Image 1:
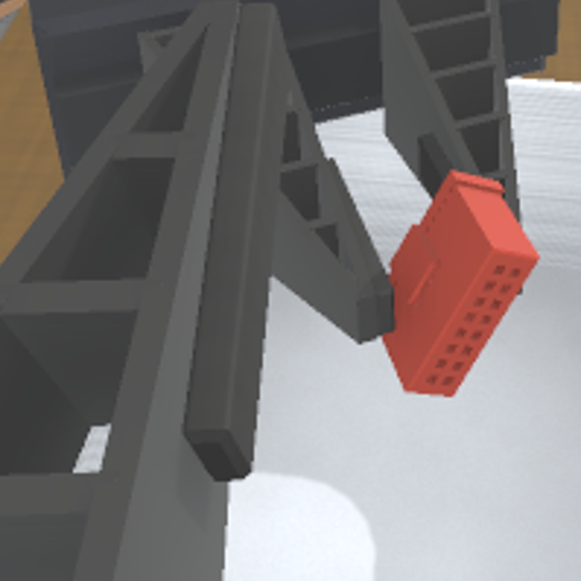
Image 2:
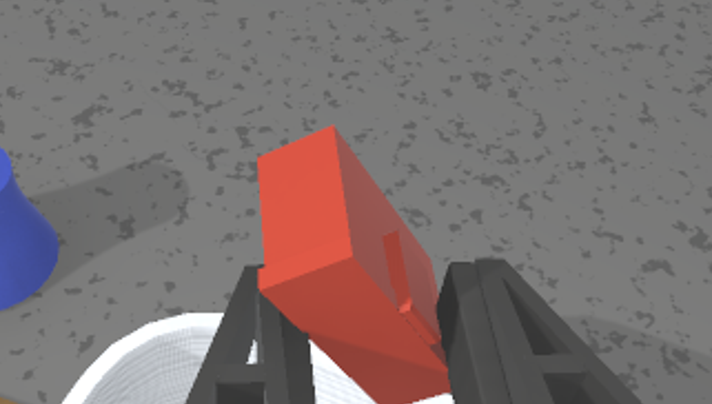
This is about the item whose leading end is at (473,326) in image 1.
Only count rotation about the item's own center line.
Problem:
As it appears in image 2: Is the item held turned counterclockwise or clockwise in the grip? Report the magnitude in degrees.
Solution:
31.0 degrees counterclockwise

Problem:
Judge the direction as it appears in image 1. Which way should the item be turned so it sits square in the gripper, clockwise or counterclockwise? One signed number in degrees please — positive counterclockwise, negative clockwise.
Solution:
31.0
